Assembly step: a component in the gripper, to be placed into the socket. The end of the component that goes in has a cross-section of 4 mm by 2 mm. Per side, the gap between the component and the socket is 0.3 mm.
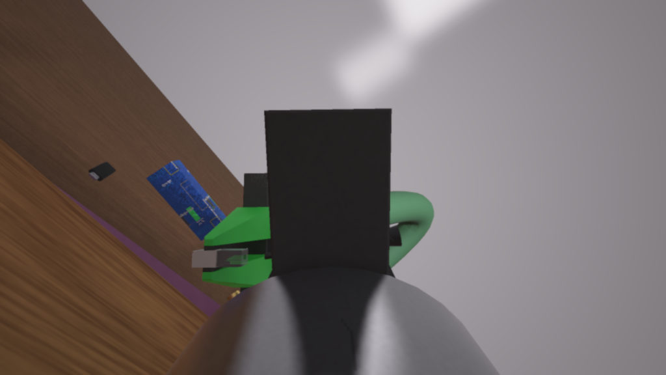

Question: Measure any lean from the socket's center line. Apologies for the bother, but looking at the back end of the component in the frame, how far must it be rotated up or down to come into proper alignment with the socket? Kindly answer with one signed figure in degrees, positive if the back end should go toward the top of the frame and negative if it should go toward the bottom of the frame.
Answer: -7.7°

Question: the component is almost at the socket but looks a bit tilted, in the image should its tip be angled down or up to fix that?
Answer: its tip should be angled up.

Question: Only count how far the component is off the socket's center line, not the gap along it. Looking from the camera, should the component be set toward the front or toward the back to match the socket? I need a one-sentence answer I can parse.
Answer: It should be set toward the front.

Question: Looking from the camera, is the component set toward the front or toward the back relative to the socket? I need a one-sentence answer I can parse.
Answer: It is set toward the back.

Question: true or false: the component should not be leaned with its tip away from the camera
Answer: true

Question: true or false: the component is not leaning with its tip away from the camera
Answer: false

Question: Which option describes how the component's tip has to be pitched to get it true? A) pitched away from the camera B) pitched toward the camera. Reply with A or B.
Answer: B
